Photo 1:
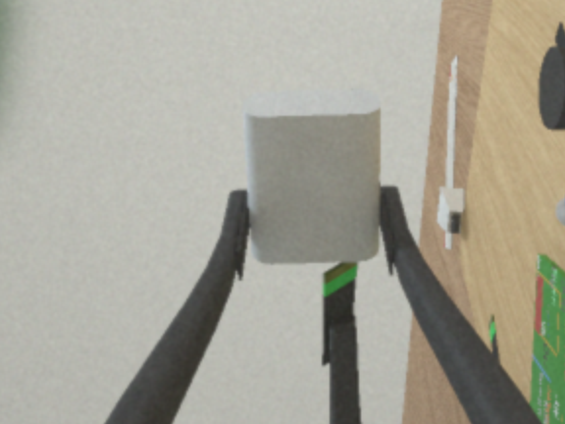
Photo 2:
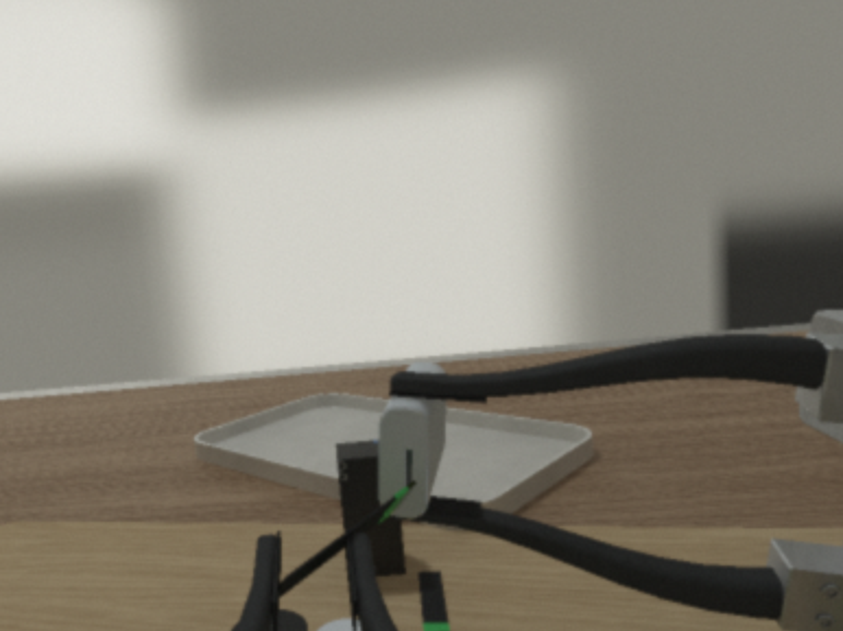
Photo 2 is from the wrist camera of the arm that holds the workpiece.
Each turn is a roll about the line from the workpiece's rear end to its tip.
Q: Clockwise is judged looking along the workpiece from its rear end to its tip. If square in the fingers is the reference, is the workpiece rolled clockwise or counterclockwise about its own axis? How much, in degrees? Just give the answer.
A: 31.5 deg clockwise
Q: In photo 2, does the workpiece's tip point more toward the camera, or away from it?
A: Away
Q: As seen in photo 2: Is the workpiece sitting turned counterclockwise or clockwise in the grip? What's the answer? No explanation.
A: Clockwise
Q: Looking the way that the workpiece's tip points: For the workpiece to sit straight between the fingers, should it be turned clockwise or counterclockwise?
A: Counterclockwise
